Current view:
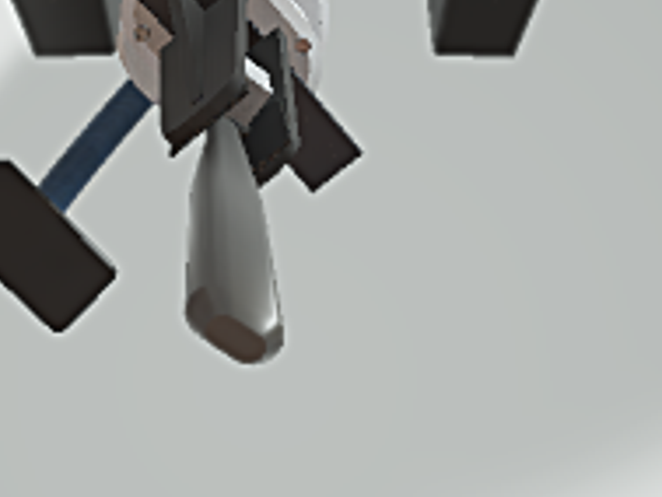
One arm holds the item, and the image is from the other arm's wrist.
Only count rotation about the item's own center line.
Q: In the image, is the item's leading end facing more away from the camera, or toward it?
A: toward

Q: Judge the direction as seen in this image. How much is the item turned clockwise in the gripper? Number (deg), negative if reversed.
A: -13

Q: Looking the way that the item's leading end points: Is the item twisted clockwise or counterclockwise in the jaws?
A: clockwise
